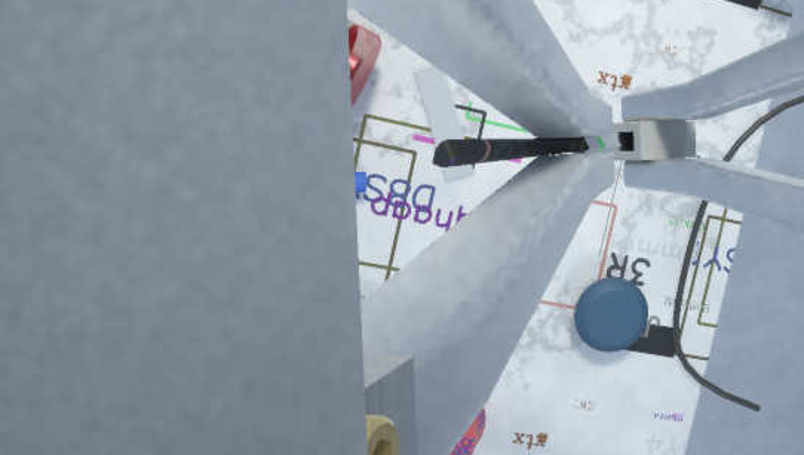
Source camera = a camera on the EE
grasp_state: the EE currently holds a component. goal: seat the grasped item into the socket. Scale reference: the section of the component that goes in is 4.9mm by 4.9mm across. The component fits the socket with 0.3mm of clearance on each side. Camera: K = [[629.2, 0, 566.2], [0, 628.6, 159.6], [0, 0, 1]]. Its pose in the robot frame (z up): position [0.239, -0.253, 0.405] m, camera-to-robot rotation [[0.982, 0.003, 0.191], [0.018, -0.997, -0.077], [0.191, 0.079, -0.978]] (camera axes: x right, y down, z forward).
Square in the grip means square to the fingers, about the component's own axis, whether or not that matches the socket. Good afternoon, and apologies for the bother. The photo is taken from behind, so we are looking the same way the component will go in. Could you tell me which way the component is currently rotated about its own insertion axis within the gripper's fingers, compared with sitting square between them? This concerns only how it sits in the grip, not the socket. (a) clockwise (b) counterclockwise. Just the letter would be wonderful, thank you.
b
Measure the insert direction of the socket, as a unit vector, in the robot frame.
[0.82, 0.00, -0.57]
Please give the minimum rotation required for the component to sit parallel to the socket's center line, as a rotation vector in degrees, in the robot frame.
[0, -10, 0]
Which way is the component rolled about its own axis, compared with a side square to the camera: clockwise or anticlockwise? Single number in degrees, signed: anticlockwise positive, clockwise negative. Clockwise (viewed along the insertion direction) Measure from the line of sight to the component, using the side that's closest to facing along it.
25
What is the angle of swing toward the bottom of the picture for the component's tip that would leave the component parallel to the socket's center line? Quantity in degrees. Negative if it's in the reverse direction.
1
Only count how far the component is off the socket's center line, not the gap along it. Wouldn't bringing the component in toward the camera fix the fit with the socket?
No
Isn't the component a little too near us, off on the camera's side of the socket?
Yes
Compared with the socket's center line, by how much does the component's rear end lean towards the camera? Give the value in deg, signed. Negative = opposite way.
10
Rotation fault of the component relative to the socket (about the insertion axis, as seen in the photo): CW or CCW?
CCW
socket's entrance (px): [626, 141]
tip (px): [611, 142]
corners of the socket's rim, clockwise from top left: [618, 132], [633, 131], [634, 150], [619, 151]
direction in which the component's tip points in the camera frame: [0.56, -0.06, 0.82]
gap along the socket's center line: 11.4 mm
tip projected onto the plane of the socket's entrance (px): [637, 141]
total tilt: 10°
